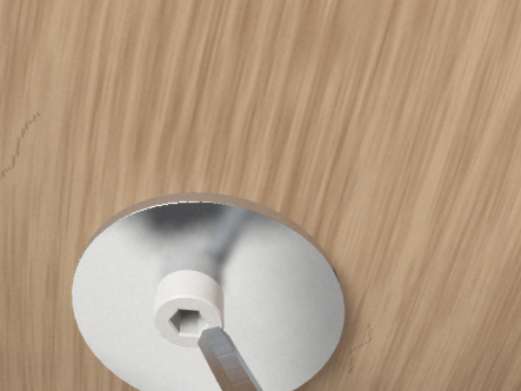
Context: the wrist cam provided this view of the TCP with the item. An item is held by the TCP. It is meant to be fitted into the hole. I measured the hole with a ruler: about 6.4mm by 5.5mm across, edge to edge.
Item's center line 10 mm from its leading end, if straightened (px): (212, 378)
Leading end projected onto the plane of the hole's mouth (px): (212, 323)

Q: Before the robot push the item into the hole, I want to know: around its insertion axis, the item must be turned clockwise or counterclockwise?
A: Clockwise

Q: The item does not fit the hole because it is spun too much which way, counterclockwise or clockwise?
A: counterclockwise
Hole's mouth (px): (188, 323)
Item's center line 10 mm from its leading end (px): (232, 372)
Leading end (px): (212, 338)

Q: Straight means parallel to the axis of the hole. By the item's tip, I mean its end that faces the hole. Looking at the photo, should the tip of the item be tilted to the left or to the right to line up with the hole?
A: To the right.

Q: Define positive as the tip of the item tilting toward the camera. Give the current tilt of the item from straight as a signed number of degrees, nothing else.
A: -7

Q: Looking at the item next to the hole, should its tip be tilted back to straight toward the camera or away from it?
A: Its tip should be tilted back toward the camera.
